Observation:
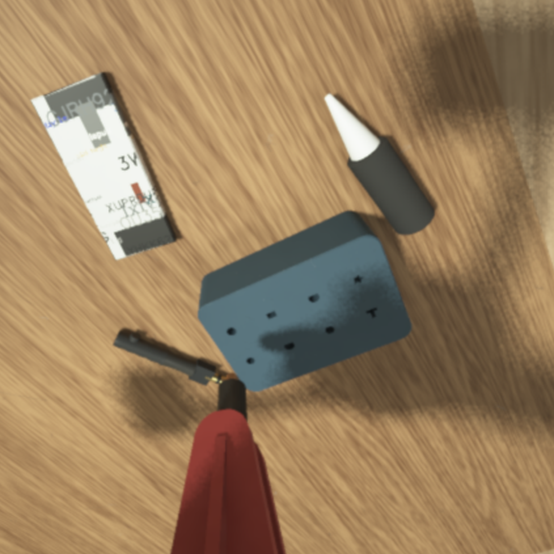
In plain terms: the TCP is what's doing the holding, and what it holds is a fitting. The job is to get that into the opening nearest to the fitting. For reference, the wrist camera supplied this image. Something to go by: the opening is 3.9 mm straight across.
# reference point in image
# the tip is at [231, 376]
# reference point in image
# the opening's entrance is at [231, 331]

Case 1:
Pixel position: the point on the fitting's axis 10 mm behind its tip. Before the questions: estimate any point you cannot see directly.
[232, 400]
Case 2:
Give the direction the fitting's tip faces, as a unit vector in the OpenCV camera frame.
[0.00, -0.52, 0.85]
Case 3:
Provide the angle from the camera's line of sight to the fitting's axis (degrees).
47.6°
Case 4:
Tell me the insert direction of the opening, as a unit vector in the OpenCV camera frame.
[0.01, -0.47, 0.88]
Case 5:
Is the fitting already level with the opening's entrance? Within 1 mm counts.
no
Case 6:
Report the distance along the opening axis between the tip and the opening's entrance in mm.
22.9 mm
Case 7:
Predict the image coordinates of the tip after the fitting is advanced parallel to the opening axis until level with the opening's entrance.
[231, 333]
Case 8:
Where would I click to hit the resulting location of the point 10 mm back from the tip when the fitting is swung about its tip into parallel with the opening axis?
[232, 398]
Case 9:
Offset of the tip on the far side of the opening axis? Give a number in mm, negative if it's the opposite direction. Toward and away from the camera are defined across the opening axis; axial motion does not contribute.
+1.0
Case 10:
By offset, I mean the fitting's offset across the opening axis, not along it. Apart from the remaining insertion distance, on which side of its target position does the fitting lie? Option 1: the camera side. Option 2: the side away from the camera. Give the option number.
2
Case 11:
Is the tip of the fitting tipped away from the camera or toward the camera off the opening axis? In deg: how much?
toward, 3.1°
